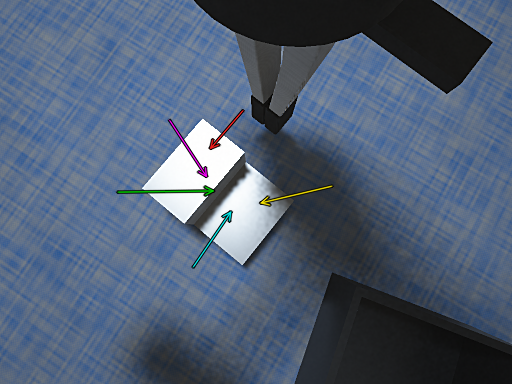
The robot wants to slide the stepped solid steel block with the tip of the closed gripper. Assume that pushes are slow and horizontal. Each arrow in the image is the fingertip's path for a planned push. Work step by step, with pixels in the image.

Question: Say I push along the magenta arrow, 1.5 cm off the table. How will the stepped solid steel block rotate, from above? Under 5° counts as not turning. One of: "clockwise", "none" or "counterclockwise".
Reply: Center of mass: (214, 188)
Path: (169, 120) to (206, 176)
The line of the push goes through the center of mass.
That leaves almost no lever to turn it.
Answer: none
